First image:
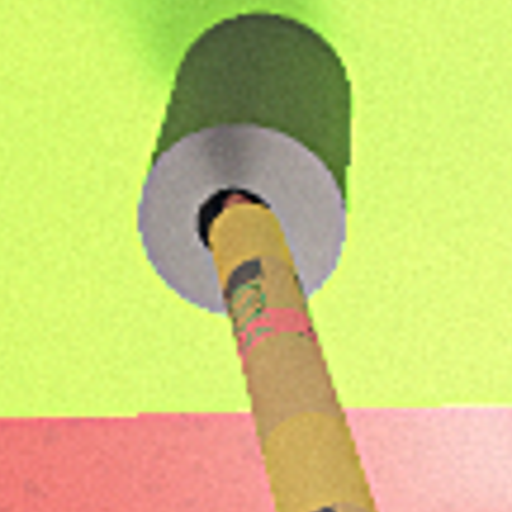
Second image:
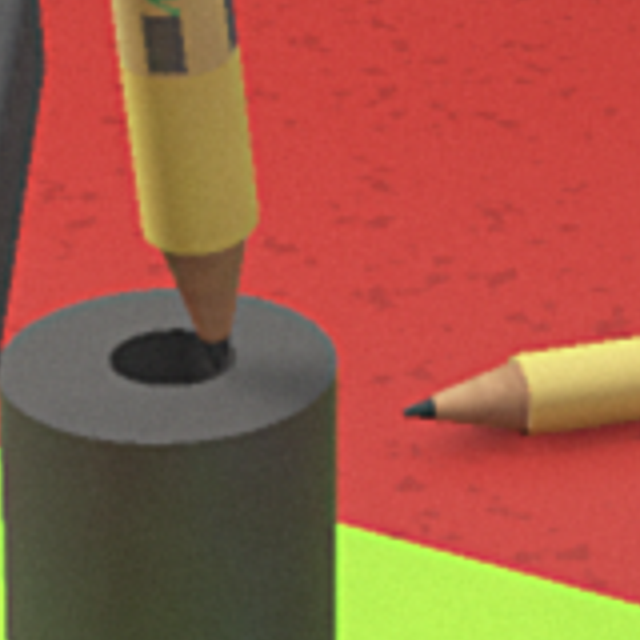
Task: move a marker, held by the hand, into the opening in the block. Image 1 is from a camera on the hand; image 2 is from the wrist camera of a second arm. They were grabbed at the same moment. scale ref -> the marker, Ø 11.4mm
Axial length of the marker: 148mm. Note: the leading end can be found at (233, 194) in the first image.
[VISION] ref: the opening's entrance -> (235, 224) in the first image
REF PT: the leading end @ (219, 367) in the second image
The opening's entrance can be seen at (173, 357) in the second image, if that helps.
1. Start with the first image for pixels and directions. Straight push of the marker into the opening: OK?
No. Swing the marker's tail end 10° left and 3° to the far side, pivoting on its leading end. Shift the marker 1 mm right and 5 mm to the far side. Then guide it straight in.
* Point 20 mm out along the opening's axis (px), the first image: (226, 278)
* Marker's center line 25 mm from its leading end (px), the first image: (252, 257)
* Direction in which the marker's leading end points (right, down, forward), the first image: [-0.19, -0.54, 0.82]
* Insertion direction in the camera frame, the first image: [0.00, -0.56, 0.83]
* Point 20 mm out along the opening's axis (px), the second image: (170, 174)
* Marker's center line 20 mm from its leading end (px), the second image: (198, 199)
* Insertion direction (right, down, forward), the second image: [-0.01, 0.97, 0.25]
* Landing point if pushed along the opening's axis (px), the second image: (219, 369)
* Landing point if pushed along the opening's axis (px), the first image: (233, 193)
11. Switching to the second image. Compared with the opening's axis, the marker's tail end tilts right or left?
Left
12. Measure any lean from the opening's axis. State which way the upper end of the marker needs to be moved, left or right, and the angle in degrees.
Right, 6 degrees
